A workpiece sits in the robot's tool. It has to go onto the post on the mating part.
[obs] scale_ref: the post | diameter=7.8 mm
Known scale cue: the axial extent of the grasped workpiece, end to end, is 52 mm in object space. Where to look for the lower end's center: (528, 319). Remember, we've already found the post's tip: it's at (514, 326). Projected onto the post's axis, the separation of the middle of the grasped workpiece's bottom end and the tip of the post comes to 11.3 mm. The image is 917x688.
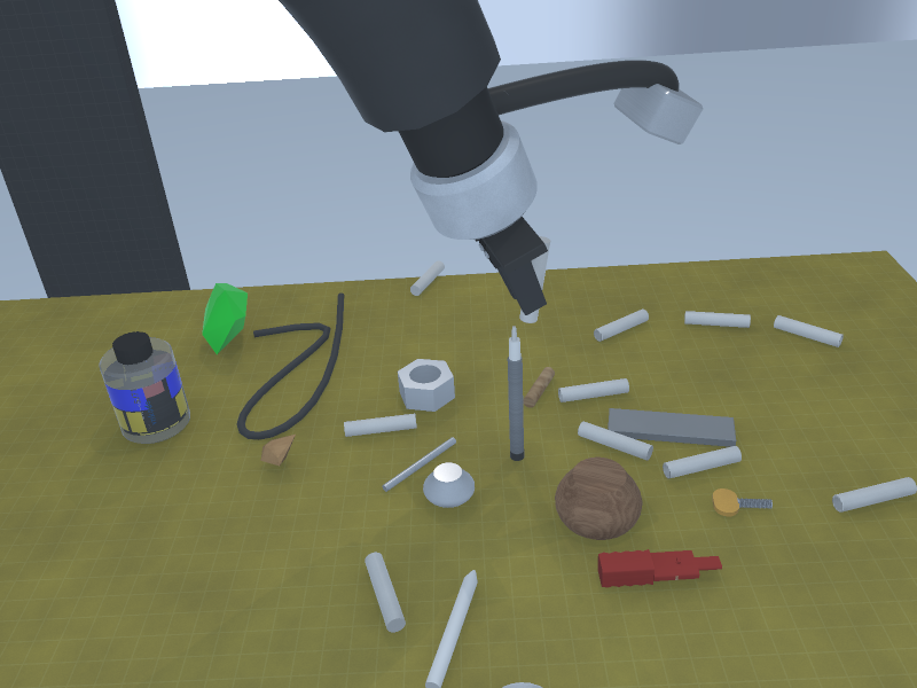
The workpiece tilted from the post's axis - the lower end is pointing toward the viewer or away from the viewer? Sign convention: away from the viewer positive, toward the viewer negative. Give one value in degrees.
-5.3
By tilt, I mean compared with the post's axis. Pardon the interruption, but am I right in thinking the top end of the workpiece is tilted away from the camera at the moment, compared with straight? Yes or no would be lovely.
Yes
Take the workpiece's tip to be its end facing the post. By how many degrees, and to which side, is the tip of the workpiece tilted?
9.1° to the left
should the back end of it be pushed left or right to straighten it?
left
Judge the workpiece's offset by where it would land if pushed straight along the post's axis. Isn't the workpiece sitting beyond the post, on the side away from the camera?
No
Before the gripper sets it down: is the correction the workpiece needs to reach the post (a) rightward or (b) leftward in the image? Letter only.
b
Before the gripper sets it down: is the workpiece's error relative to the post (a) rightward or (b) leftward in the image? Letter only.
a
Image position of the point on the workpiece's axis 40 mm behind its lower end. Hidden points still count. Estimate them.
(538, 258)
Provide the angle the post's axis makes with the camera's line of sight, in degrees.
57.8 degrees
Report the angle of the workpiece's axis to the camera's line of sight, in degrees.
64.1 degrees
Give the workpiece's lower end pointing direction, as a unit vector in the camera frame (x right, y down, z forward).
[-0.10, 0.88, 0.47]
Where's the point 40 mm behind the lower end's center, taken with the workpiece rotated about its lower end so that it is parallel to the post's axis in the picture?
(527, 261)
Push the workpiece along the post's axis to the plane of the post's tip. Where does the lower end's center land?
(528, 334)
